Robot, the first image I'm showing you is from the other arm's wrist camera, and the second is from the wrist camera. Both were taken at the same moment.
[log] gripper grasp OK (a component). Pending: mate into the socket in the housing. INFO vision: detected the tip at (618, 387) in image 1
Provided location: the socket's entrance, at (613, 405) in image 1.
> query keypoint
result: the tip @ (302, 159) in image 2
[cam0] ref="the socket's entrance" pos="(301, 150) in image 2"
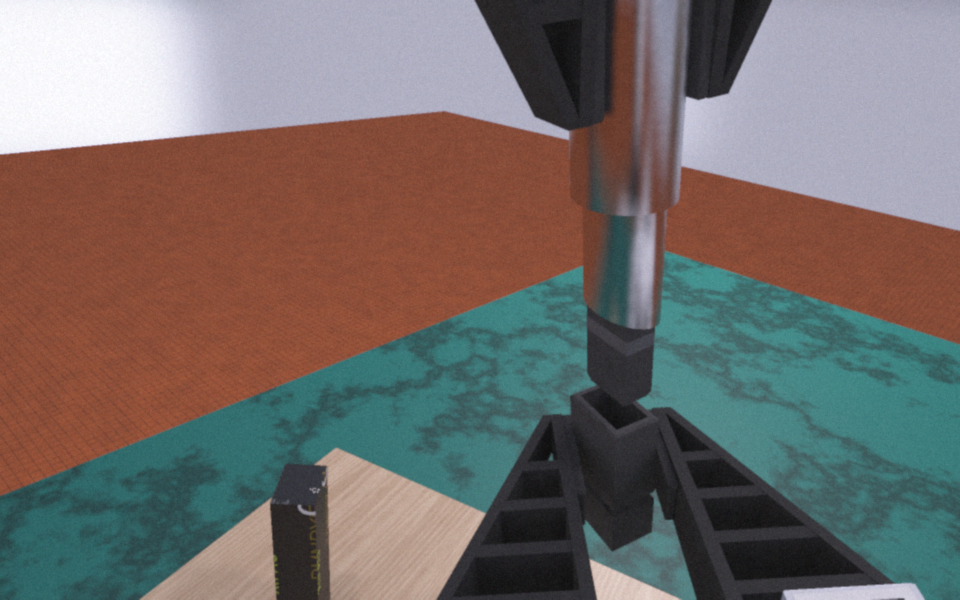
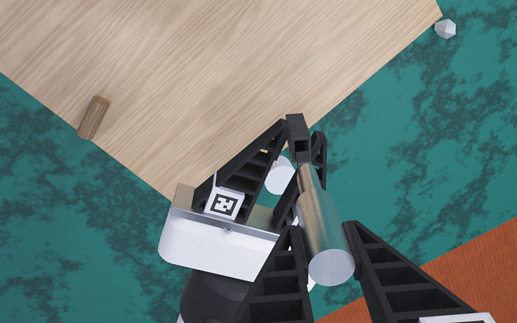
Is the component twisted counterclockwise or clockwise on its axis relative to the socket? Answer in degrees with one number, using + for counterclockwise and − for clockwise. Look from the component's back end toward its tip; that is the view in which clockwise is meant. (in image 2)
3

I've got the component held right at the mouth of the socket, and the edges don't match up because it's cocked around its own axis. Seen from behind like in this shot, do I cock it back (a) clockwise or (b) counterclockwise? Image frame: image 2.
a

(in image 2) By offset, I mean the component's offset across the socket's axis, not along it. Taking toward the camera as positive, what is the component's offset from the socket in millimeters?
-2 mm

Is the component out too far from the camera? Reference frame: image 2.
Yes

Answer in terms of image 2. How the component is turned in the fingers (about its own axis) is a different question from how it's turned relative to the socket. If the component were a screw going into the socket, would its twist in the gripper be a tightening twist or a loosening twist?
It would be a loosening twist of 3 degrees.

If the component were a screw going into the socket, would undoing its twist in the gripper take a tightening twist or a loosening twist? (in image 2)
It would take a tightening twist of 3 degrees.
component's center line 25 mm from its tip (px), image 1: (621, 256)
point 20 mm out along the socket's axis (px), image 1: (615, 308)
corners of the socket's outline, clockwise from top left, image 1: (580, 395), (610, 383), (648, 416), (616, 430)
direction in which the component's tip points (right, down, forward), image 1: [0.08, 0.86, 0.50]
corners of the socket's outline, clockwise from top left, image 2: (294, 140), (308, 139), (308, 159), (294, 160)
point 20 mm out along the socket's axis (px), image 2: (307, 173)
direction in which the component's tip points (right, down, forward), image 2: [-0.04, -0.51, 0.86]
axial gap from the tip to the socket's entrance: 5 mm
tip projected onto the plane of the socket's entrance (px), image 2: (300, 153)
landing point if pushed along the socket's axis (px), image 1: (617, 412)
